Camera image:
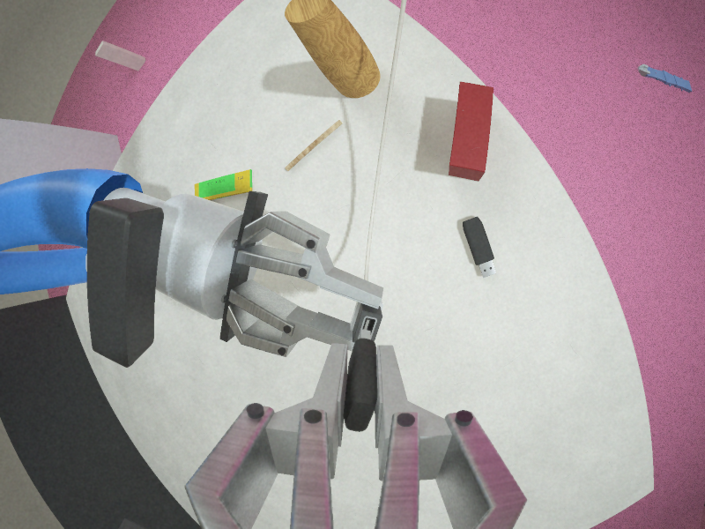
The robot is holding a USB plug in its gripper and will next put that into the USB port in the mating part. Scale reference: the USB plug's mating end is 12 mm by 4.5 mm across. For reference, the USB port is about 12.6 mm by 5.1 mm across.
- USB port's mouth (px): [367, 329]
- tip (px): [362, 340]
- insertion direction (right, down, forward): [0.01, -0.22, 0.97]
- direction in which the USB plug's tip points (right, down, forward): [0.05, -0.26, 0.96]
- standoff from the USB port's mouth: 14 mm
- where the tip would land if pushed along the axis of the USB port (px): [361, 327]

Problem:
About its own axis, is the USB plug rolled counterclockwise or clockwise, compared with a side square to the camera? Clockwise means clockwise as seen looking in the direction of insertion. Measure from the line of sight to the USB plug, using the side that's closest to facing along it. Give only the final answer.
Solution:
clockwise

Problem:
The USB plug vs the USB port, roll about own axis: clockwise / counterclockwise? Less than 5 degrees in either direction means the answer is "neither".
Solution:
neither

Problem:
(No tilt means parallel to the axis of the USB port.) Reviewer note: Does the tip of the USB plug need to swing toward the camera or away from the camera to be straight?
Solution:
The tip needs to swing 2° away from the camera.

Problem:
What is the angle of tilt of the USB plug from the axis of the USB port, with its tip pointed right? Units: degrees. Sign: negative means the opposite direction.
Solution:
+2

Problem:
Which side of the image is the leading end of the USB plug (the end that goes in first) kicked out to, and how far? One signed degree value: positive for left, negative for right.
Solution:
-2°

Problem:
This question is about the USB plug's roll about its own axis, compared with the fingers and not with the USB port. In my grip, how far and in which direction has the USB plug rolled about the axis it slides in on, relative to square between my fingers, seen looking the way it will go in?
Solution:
13° clockwise

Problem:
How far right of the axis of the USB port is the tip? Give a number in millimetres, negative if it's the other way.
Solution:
-3

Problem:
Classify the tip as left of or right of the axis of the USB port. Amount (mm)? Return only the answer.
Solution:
3 mm left
